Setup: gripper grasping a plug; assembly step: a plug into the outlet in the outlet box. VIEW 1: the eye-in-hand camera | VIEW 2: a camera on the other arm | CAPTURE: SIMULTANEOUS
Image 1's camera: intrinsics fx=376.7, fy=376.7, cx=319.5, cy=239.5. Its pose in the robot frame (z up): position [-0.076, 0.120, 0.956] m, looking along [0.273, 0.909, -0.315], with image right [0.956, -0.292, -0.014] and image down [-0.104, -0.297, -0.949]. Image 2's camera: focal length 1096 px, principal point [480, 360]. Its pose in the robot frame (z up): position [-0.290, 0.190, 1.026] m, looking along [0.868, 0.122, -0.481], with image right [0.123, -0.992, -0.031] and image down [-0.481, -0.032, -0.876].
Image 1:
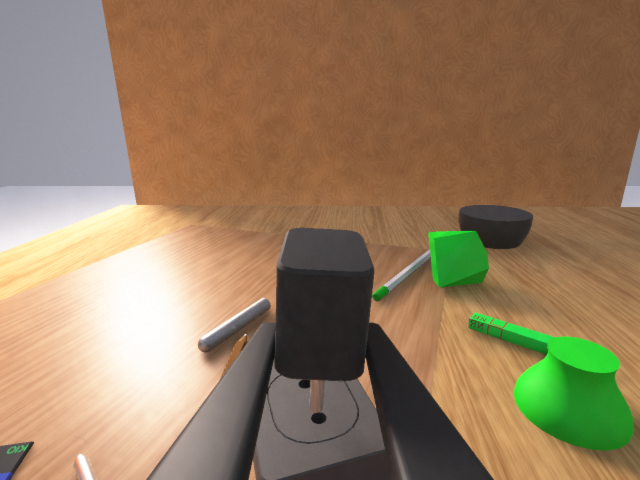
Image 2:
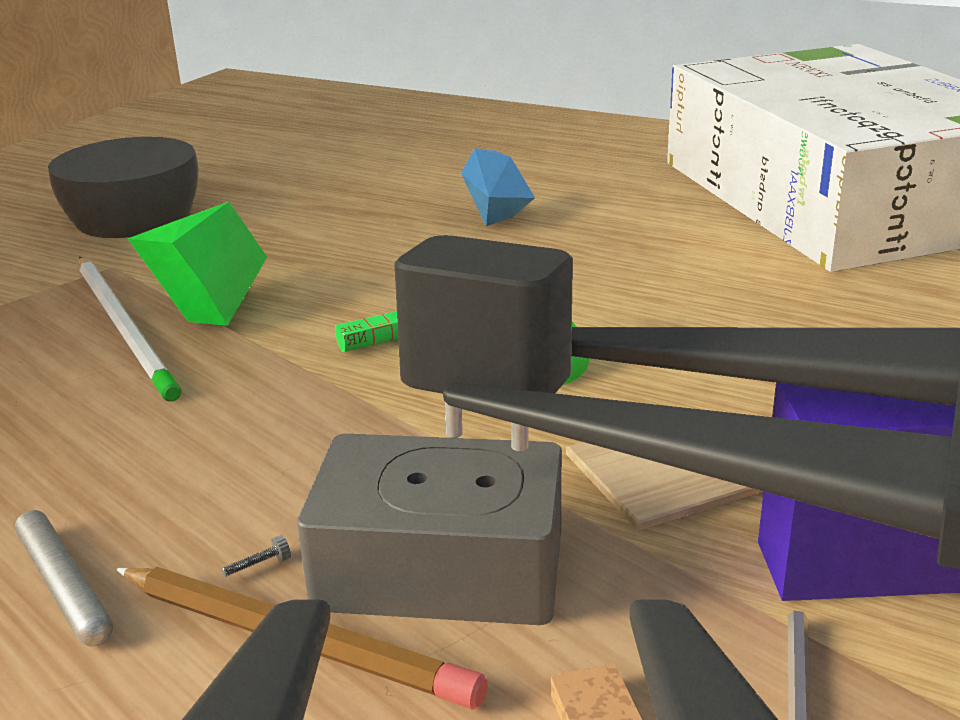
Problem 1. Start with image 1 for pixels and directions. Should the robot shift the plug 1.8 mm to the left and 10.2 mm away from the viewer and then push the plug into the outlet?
Not yet. Tilt the plug's tail end 4.0° to the left, pivoting on its tip. Roll it 16.9° anticlockwise, as seen from its tail end. Then make that move, and slide it straight in.
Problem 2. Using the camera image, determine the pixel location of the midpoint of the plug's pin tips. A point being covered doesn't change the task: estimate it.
[316, 389]
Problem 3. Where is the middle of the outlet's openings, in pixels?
[311, 399]
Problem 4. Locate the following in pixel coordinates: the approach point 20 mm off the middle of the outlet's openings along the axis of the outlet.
[310, 355]
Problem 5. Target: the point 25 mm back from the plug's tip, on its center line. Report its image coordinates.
[320, 324]
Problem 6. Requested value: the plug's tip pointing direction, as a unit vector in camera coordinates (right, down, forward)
[-0.06, 0.95, 0.30]
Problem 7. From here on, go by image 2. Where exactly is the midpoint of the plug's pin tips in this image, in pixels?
[486, 441]
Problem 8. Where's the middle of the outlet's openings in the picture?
[451, 479]
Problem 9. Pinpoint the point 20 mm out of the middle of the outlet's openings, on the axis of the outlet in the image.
[447, 417]
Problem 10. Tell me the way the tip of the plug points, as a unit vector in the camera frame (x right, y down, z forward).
[0.02, 0.91, 0.42]
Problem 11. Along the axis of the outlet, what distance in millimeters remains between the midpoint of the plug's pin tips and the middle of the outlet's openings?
13.5 mm
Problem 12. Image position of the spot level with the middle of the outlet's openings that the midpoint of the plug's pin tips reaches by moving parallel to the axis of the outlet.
[488, 483]
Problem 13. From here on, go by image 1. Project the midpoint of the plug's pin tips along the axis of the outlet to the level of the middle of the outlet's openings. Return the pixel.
[316, 420]
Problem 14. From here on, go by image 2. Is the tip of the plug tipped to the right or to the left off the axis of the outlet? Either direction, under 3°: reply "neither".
neither
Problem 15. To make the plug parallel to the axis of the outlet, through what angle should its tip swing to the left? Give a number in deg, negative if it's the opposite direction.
-1.0
